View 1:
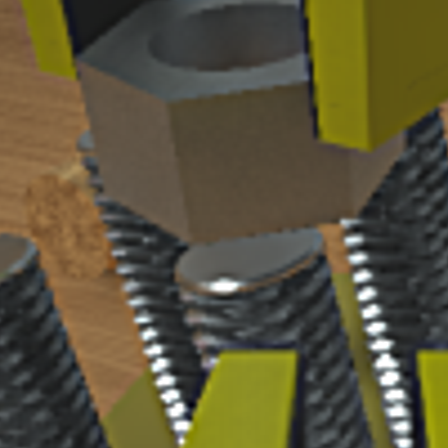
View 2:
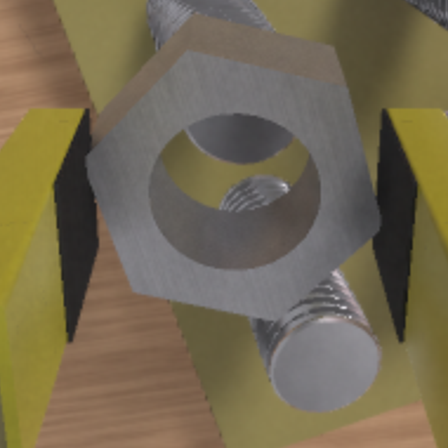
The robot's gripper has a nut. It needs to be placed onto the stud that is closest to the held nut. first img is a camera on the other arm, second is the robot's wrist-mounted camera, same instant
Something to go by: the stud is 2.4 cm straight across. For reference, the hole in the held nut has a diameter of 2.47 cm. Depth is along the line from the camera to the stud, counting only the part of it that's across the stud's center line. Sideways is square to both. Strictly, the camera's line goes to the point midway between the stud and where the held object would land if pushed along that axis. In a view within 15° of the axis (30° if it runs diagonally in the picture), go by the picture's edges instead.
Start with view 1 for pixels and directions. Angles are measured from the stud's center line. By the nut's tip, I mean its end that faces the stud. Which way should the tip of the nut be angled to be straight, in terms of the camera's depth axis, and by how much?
Toward the camera, 7°

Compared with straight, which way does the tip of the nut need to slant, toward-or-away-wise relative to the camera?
Toward the camera

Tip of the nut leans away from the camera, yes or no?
Yes

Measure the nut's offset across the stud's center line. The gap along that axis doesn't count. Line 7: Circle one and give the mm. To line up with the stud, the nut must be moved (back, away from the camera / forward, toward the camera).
Back, away from the camera, 1.2 mm

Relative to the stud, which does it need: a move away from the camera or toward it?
away

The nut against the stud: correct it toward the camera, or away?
away

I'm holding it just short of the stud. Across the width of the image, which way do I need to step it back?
To the left.

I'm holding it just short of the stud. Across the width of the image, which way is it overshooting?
To the right.

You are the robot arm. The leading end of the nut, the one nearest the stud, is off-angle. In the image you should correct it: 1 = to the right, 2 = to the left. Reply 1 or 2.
1
